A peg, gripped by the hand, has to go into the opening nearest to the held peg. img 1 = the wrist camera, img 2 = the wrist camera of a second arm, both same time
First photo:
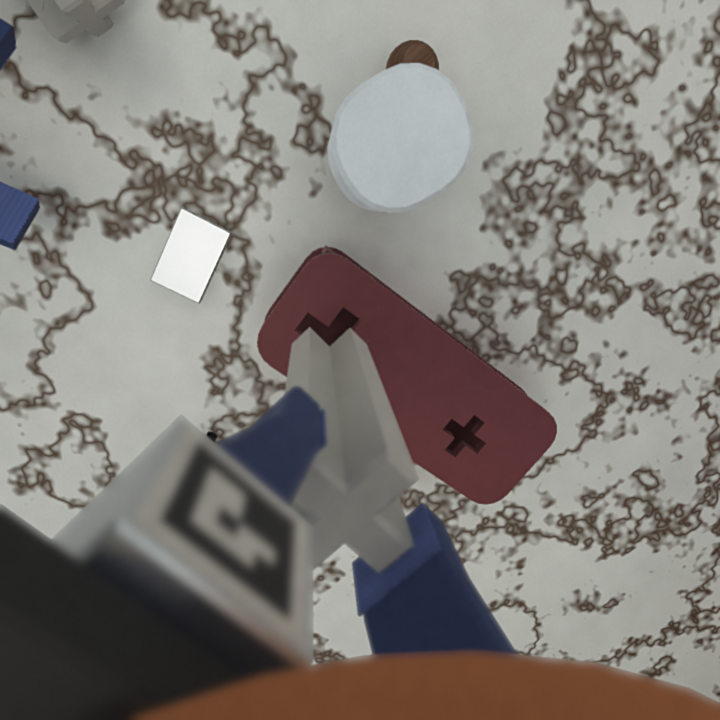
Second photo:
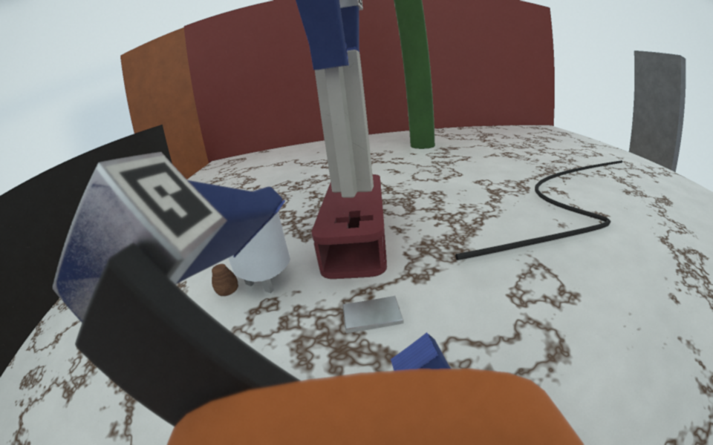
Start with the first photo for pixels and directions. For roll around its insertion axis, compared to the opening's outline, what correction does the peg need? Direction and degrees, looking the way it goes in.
Counterclockwise 9.8°

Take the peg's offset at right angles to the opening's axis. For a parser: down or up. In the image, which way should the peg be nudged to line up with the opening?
up

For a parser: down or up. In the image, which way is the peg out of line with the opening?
down

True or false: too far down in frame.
True

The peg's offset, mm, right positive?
-1.3 mm

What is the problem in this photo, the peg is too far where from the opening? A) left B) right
A
